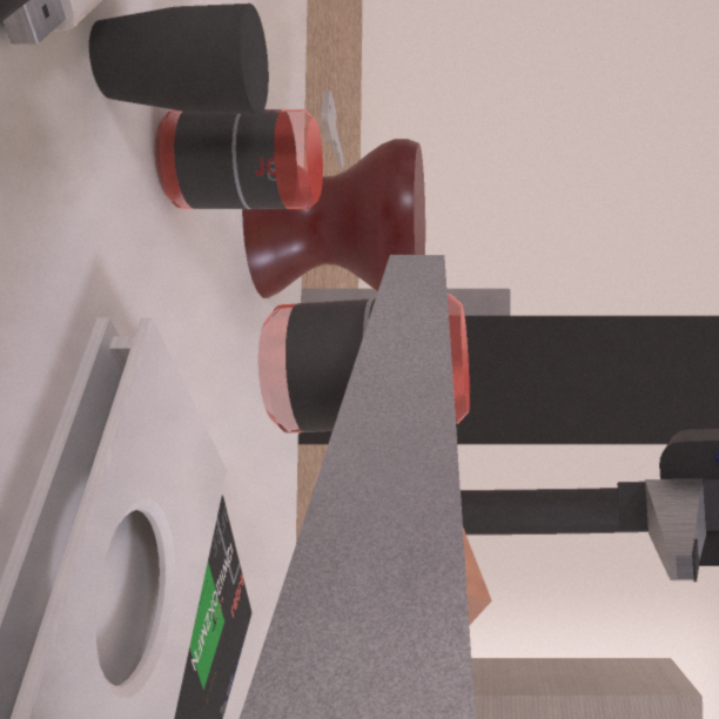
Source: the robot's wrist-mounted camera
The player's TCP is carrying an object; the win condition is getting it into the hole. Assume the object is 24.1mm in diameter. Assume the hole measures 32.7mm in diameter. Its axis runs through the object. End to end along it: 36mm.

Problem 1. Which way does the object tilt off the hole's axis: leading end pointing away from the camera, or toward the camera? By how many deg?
2° away
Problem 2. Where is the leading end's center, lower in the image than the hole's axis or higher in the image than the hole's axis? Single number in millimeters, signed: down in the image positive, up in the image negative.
-42.4
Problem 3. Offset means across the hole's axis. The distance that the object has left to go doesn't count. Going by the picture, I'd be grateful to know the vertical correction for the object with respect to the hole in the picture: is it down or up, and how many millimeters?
Down, 42.4 mm
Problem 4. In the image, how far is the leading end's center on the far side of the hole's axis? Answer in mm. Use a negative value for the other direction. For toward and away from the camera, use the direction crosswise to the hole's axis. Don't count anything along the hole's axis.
-11.5
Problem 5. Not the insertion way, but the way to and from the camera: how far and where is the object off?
11.5 mm too close to the camera
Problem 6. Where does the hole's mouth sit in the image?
(139, 595)
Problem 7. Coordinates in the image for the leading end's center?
(274, 369)
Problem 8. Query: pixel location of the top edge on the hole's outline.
(145, 509)
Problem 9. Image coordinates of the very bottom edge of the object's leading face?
(275, 422)
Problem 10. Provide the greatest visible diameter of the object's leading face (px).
107
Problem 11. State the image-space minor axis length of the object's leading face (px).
30
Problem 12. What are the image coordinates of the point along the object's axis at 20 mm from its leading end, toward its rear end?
(380, 363)
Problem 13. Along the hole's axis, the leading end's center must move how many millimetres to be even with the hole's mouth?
27.1 mm
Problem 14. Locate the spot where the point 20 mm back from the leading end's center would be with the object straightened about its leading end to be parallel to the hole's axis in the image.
(381, 369)
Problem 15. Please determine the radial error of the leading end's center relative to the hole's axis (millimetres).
43.9
